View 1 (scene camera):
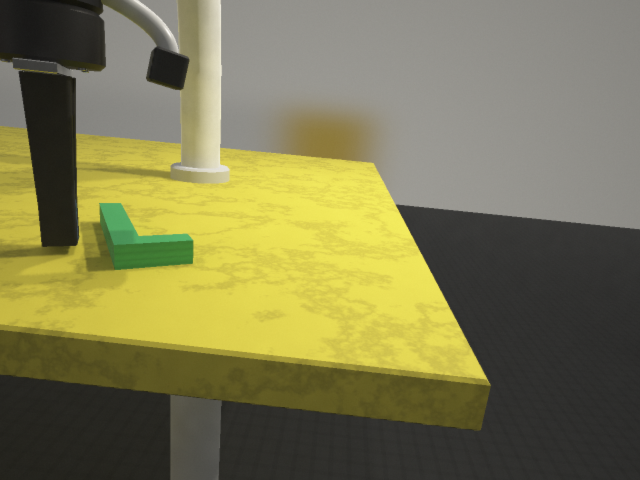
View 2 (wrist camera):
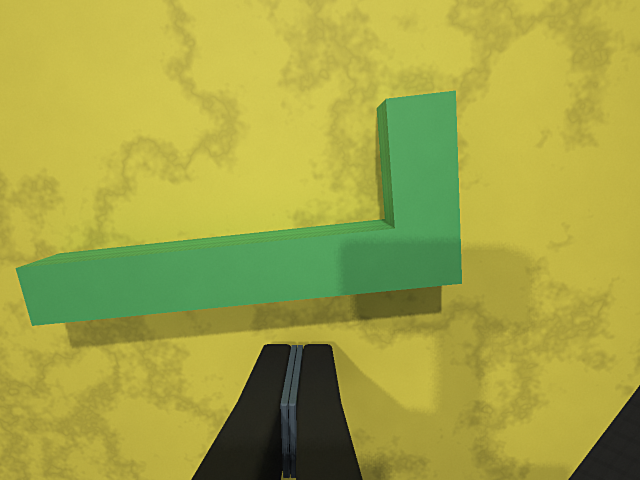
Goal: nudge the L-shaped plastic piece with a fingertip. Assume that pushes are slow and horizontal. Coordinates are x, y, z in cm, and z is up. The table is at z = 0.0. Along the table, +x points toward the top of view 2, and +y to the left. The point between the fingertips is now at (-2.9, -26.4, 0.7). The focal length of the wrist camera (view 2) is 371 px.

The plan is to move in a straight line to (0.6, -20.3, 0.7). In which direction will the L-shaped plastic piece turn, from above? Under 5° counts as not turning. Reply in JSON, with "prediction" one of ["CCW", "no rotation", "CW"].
{"prediction": "CW"}
